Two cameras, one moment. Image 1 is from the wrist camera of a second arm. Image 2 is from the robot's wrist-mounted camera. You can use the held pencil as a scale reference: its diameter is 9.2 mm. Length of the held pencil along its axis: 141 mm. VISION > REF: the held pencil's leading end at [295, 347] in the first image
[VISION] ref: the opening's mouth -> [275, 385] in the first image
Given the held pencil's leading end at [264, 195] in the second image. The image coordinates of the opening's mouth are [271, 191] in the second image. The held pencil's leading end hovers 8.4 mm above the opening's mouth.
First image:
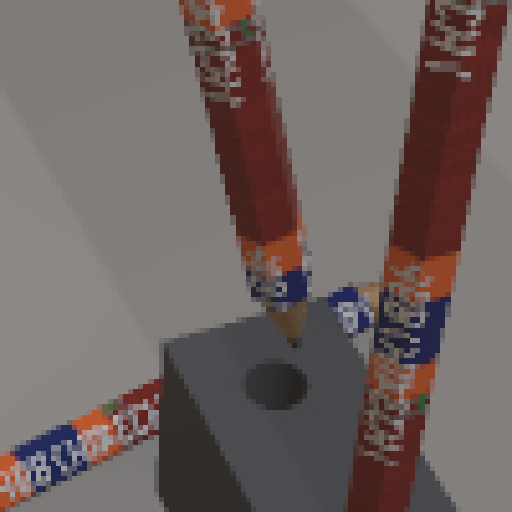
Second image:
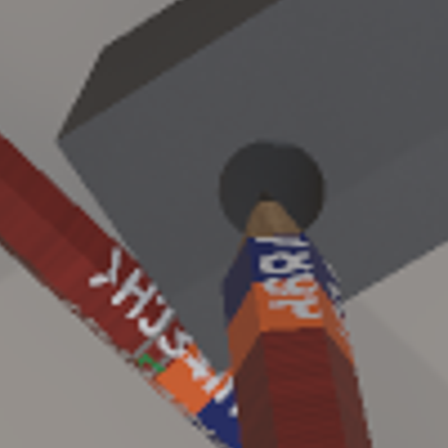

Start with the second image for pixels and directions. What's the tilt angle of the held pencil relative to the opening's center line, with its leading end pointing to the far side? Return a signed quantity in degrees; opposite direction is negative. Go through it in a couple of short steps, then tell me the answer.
If it were straight, the held pencil would be seen about 18° from end-on
It's seen about 29° from end-on
Its back end leans 29 - 18 = 11° to the far side, so its leading end points to the near side
Final answer: -11
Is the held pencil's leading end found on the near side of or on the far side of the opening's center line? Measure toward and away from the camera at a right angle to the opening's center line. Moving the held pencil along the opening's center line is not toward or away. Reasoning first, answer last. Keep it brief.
The second image: leading end at [264, 195], opening at [271, 191]
The first image: leading end at [295, 347], opening at [275, 385]
Let g be the gap along the axis, d the offset away from the second image's camera, and s the offset to the right in the second image
s ≈ -0.6 mm
In the second image it looks 0.4 mm out along the axis: 0.3 g + 0.95 d = 0.4
In the first image it looks 5.7 mm out along the axis: 0.67 g + 0.17 d - 0.72 s = 5.7
Solving: g = 8.4 mm, d = -2.2 mm
Final answer: Near side
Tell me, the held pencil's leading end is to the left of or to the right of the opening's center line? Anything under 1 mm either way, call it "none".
none
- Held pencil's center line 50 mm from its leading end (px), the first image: [241, 101]
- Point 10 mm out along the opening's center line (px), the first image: [281, 338]
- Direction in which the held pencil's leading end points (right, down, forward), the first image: [0.22, 0.54, 0.82]
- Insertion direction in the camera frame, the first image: [0.00, 0.62, 0.79]
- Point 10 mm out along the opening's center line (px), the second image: [266, 225]
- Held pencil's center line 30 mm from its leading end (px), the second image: [296, 388]
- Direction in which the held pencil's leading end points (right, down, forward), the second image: [-0.03, -0.49, 0.87]
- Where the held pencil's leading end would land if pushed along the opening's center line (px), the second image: [269, 167]
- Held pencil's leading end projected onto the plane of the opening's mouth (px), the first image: [291, 386]
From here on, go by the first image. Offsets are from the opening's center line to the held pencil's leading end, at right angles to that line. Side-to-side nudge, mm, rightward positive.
-2.2 mm
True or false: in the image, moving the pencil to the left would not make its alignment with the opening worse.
True
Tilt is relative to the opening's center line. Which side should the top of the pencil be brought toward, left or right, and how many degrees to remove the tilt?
Right, 12°
